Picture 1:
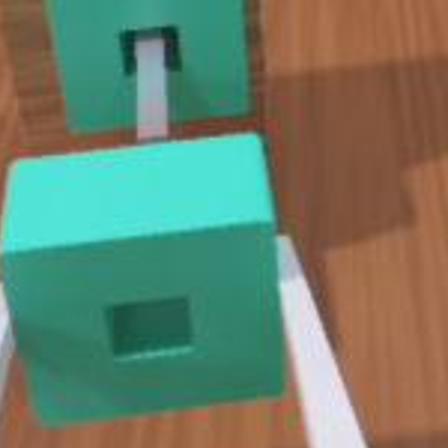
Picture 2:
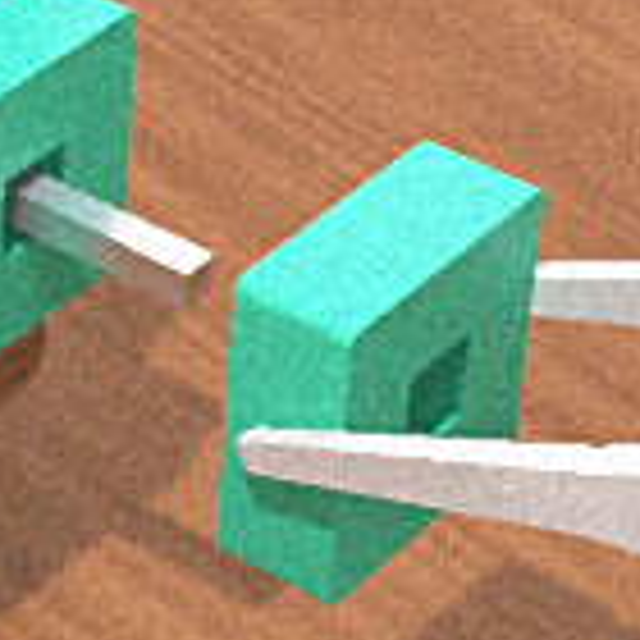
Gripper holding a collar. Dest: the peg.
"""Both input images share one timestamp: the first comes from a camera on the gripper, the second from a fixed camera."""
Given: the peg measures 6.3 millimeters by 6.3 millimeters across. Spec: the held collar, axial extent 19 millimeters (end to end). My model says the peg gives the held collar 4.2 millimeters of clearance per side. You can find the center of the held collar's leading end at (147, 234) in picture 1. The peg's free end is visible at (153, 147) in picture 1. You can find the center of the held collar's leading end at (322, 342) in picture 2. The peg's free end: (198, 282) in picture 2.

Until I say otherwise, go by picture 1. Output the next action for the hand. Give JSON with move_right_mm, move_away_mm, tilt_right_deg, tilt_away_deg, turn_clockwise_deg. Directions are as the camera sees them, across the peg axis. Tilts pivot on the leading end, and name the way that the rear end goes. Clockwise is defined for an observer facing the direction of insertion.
{"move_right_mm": 1.7, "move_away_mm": 1.1, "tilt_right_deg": 0, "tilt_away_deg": 0, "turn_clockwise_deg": 0}

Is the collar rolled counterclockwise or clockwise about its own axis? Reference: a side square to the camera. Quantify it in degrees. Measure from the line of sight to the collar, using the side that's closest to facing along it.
counterclockwise, 4.9°

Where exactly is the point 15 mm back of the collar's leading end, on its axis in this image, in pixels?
(148, 307)

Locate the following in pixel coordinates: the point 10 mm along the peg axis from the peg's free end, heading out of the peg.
(154, 185)

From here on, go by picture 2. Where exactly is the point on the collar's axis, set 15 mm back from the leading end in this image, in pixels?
(412, 386)

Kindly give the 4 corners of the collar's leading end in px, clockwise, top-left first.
(232, 280), (429, 134), (403, 399), (213, 553)

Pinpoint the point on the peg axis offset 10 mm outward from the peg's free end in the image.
(255, 309)

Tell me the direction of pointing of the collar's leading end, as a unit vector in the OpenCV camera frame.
[-0.74, -0.34, 0.58]

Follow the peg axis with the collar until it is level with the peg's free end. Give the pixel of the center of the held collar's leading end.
(192, 280)

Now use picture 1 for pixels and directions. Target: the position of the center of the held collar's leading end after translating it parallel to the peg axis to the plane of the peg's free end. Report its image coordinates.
(145, 144)
